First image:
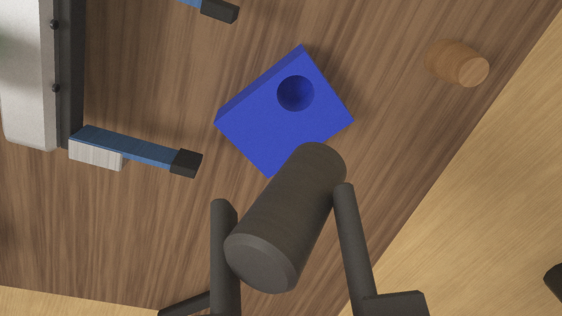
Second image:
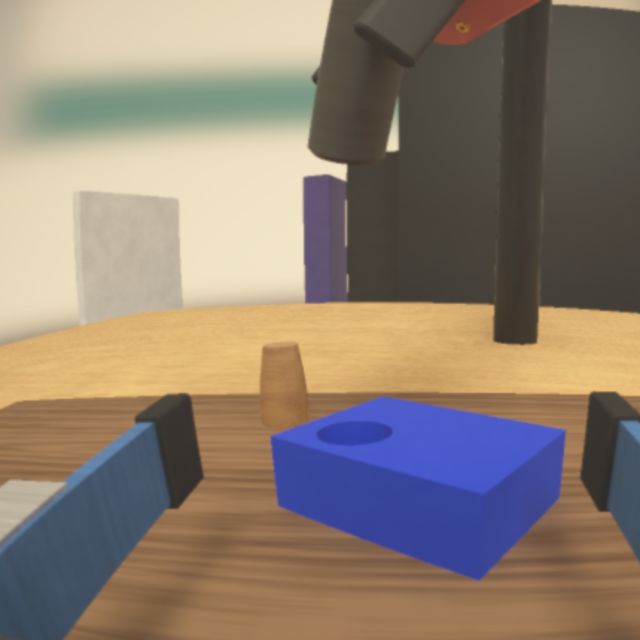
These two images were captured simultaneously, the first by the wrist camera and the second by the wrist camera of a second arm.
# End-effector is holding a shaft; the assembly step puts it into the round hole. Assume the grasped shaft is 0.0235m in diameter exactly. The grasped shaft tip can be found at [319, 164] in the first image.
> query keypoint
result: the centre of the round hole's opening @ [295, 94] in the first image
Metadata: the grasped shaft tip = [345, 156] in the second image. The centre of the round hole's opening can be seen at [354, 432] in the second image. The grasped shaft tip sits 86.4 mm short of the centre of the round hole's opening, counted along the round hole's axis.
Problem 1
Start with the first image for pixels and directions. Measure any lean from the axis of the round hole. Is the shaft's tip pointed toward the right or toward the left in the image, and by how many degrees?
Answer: Toward the right, 27°
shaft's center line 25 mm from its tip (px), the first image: [295, 203]
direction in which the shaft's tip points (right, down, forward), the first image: [0.42, -0.52, 0.74]
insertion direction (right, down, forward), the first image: [-0.04, -0.51, 0.86]
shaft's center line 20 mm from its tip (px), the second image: [356, 93]
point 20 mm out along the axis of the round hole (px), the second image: [352, 370]
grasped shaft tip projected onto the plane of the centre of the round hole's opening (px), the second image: [351, 429]
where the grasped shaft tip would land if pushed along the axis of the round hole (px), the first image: [300, 93]
